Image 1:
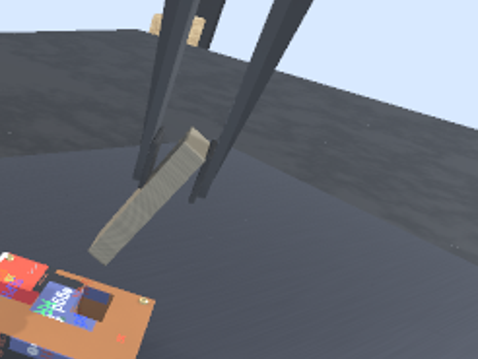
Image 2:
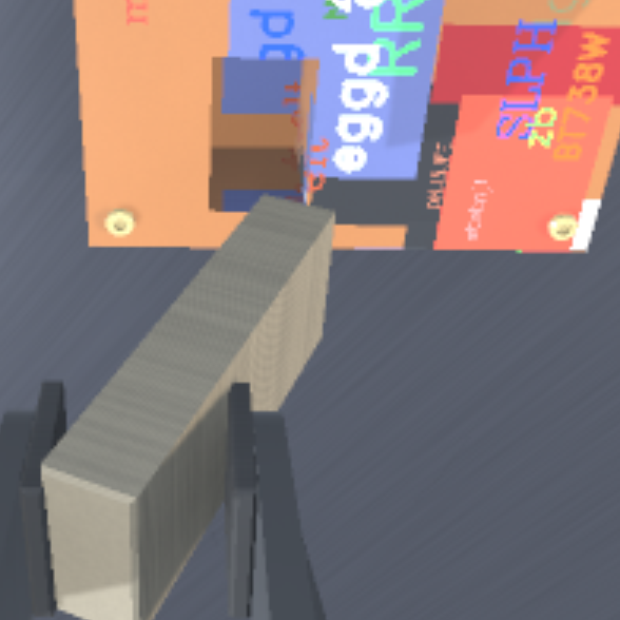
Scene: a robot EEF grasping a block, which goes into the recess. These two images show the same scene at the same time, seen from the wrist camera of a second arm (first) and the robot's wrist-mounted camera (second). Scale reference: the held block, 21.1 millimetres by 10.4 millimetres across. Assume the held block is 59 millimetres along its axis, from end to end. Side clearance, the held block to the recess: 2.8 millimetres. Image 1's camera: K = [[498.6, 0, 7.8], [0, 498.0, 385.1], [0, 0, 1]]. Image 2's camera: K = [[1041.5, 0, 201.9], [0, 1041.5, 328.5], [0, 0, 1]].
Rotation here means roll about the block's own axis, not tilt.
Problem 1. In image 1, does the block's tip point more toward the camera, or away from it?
away

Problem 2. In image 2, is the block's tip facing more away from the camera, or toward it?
away
